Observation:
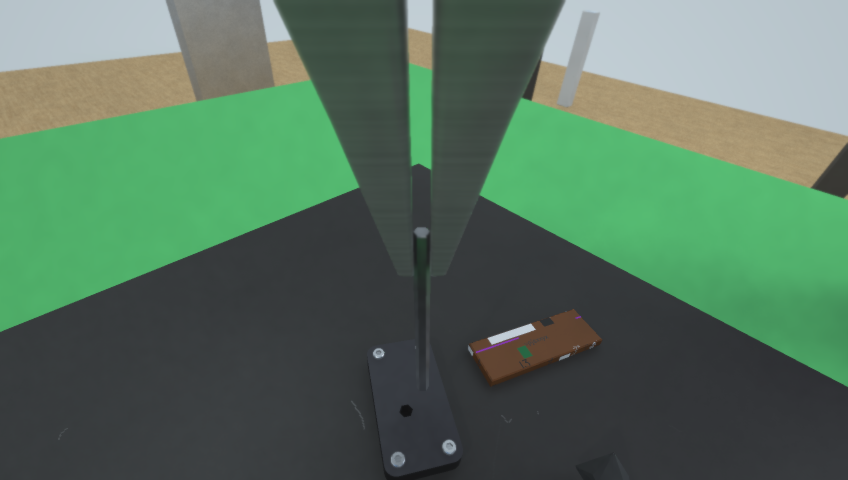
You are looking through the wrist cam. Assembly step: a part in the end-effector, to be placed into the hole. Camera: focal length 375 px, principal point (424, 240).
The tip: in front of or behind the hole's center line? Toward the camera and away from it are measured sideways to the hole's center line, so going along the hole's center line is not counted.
Behind
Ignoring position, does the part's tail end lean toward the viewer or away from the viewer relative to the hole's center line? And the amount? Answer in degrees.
Toward, 1.1 deg
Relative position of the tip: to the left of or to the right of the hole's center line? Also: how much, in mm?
Right, 6 mm
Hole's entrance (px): (406, 410)
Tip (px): (422, 386)
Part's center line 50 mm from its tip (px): (422, 307)
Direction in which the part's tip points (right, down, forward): [0.00, 0.77, 0.63]
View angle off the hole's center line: 27.2 deg
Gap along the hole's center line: 12 mm
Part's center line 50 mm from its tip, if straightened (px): (431, 306)
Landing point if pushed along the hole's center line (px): (420, 401)
